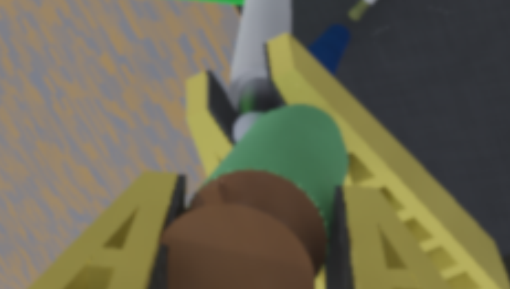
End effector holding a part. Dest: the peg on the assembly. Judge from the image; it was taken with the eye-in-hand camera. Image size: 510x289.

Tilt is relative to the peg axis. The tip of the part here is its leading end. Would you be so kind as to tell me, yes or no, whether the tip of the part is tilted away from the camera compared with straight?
Yes
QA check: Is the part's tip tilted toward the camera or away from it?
The tip is tilted 12° away from the camera.
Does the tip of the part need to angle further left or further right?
Further left
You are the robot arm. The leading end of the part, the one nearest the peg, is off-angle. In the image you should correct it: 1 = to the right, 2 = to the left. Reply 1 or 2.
2
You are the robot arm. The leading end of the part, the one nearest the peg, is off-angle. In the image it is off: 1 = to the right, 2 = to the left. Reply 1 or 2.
1
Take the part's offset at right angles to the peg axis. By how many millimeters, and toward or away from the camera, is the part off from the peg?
0.8 mm away from the camera.
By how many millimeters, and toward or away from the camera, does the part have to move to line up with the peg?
0.8 mm toward the camera.
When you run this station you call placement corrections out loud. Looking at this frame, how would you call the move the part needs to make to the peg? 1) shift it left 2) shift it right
1
